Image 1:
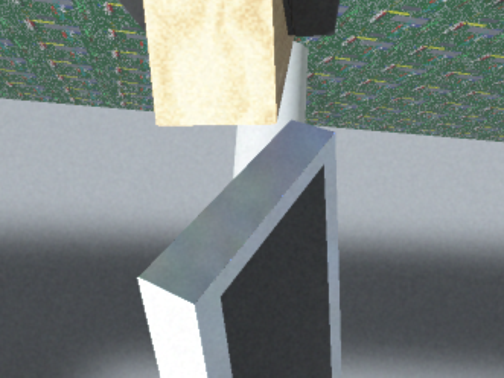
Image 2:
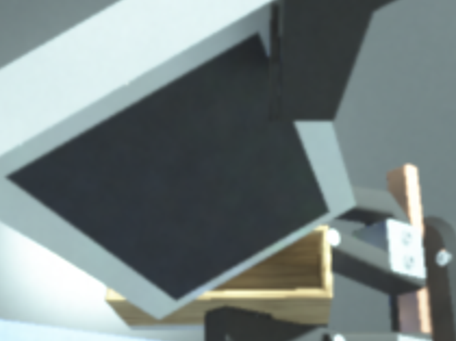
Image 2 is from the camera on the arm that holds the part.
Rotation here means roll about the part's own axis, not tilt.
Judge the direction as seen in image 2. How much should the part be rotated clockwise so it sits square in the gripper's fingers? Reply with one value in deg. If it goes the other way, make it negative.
27.3

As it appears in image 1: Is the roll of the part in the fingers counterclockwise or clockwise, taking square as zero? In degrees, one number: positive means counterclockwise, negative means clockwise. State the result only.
-27.3
